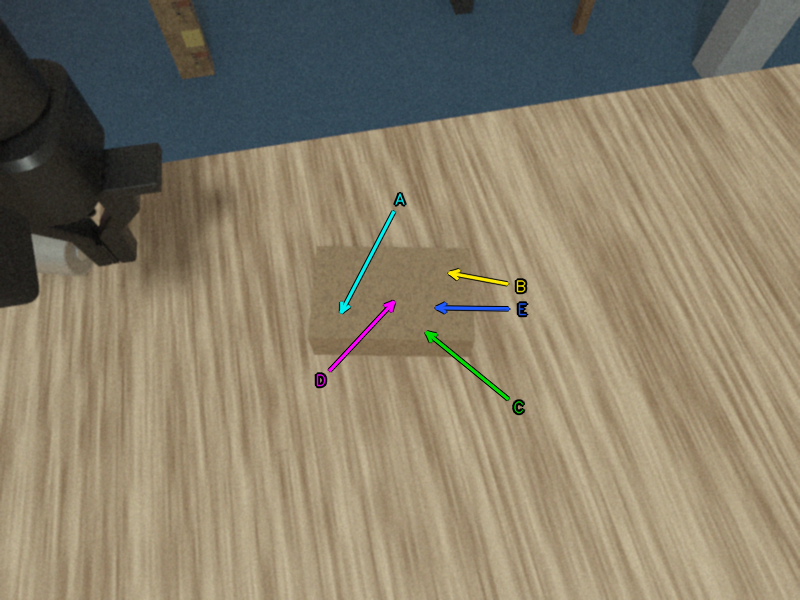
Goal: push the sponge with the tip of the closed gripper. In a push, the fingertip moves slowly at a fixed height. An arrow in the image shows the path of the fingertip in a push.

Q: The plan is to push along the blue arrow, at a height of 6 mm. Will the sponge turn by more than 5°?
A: No.
